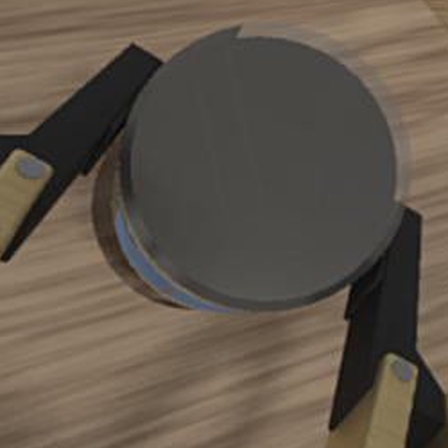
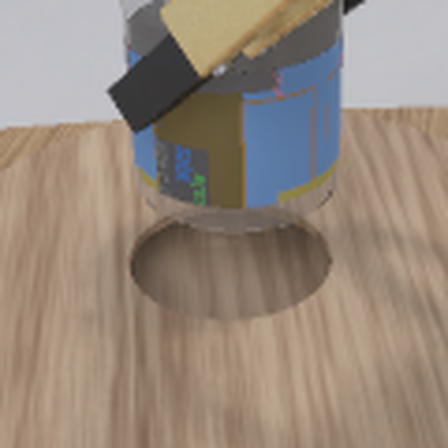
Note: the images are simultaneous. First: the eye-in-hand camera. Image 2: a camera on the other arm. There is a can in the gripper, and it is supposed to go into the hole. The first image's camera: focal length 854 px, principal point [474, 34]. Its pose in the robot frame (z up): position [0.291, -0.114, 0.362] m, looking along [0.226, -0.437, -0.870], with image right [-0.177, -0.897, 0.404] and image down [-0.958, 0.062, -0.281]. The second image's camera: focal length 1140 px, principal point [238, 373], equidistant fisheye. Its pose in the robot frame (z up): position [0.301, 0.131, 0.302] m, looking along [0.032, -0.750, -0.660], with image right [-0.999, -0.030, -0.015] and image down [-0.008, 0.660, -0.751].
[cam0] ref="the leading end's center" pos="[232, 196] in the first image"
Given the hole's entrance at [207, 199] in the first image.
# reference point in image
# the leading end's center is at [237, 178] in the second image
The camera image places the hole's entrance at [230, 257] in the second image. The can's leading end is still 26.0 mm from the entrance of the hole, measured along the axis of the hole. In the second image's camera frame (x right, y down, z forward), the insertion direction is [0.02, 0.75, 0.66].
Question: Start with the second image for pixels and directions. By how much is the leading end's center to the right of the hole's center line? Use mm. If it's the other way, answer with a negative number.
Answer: +2.7
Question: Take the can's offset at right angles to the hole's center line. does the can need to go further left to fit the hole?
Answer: yes
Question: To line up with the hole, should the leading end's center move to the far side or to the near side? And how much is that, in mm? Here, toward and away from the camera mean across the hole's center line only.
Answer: near side, 2.8 mm
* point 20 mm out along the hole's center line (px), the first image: [217, 190]
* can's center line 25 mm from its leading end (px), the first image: [247, 183]
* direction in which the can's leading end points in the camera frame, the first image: [-0.39, 0.29, 0.87]
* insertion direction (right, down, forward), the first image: [-0.40, 0.28, 0.87]
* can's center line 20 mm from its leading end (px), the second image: [236, 119]
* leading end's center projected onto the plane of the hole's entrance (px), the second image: [239, 251]
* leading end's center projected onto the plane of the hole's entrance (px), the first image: [218, 206]
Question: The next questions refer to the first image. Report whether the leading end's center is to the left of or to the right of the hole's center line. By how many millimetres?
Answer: right, 3.4 mm
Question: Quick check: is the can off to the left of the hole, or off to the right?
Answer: It's off to the right.
